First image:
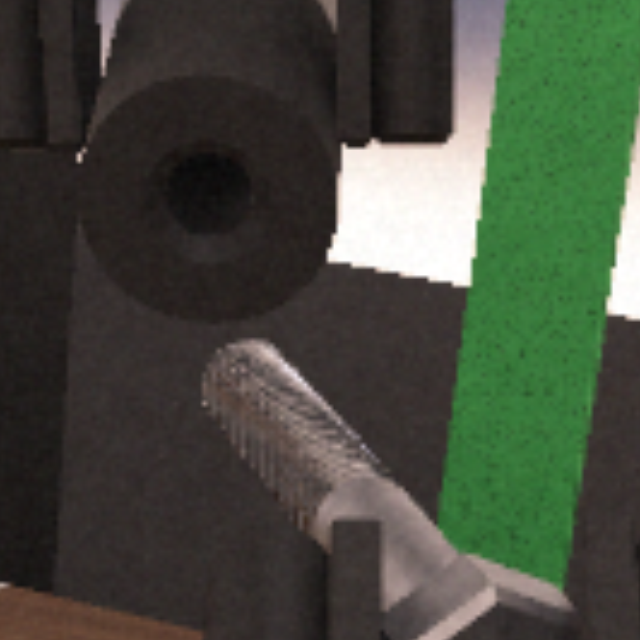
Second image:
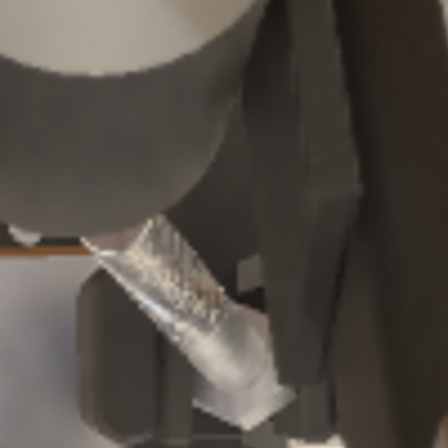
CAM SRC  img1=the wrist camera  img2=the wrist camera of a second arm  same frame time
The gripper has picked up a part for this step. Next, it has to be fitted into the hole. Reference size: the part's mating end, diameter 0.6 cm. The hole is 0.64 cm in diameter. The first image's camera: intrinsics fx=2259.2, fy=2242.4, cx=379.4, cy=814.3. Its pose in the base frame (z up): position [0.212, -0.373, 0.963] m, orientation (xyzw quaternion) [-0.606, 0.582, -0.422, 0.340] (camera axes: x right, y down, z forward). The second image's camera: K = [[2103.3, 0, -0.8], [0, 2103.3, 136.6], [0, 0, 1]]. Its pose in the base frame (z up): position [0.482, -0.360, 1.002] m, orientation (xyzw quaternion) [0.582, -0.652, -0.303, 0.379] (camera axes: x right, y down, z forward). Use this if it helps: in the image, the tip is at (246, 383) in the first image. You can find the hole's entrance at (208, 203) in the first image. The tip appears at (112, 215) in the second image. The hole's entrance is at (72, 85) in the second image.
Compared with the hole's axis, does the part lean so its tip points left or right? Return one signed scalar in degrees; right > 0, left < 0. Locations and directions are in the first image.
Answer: -18

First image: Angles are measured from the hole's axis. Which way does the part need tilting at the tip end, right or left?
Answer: Right

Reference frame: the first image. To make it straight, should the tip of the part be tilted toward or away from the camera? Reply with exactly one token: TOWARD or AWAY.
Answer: TOWARD

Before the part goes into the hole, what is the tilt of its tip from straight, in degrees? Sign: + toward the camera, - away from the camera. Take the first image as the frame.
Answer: -8°

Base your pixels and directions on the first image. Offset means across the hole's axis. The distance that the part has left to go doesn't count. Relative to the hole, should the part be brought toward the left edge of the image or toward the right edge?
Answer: It should be brought toward the left edge.

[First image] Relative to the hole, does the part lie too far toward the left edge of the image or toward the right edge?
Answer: It lies too far toward the right edge.
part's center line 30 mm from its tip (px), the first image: (417, 591)
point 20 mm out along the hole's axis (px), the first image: (192, 328)
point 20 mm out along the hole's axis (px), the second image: (62, 185)
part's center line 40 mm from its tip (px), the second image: (243, 370)
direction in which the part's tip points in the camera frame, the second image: [-0.34, -0.37, -0.87]
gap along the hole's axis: 28 mm
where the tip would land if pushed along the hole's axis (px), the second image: (136, 83)
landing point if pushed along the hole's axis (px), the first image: (261, 203)

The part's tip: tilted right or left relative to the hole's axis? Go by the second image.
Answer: left
